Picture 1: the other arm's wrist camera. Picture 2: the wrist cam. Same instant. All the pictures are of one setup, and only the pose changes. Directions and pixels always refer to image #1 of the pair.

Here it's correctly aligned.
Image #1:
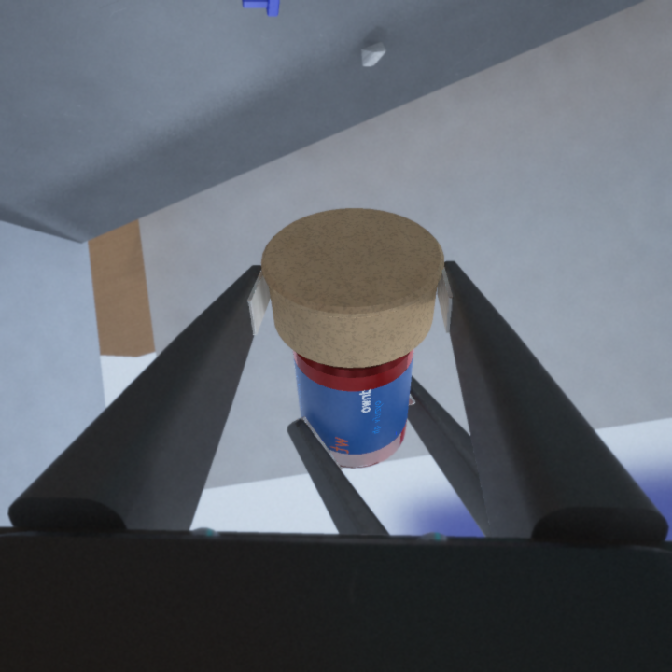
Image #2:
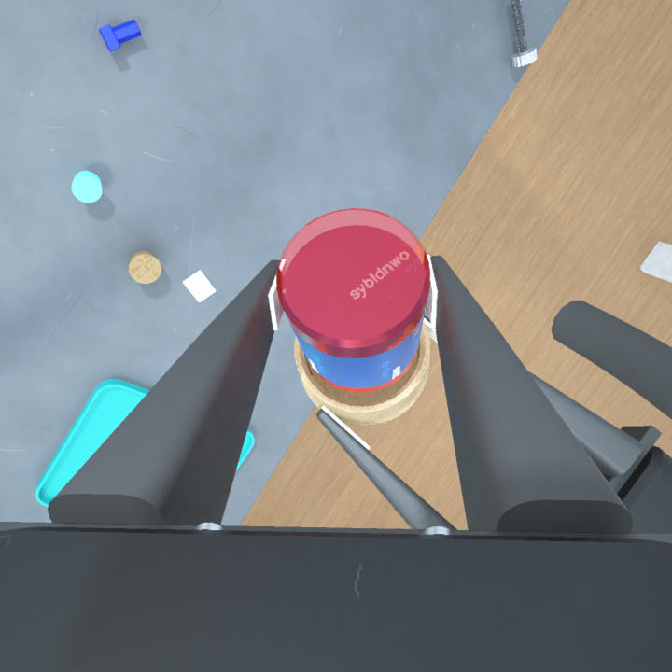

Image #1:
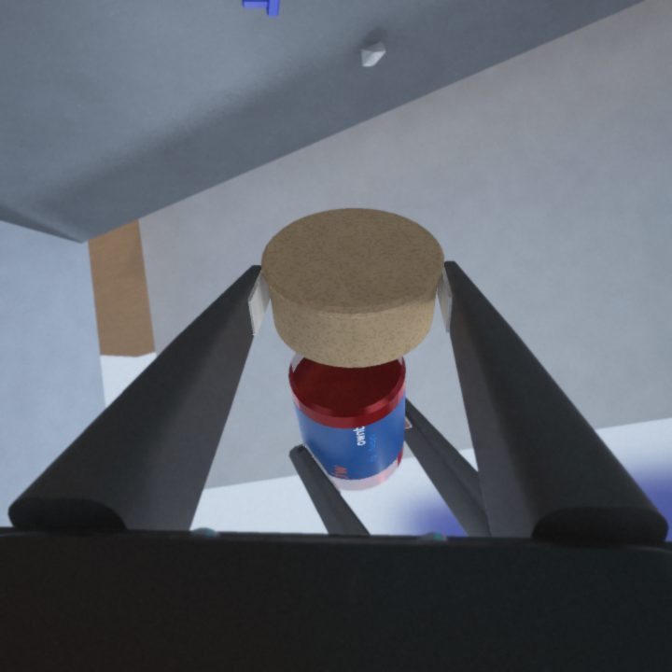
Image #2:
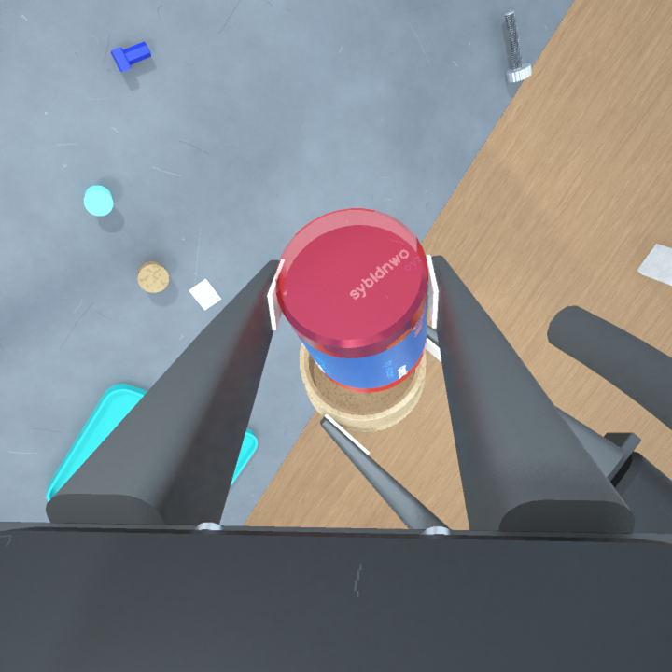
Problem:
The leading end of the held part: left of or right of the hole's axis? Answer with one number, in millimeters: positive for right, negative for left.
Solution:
-3.0
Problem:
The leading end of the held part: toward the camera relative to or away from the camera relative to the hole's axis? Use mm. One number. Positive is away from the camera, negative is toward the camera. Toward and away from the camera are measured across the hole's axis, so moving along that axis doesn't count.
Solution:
-2.8
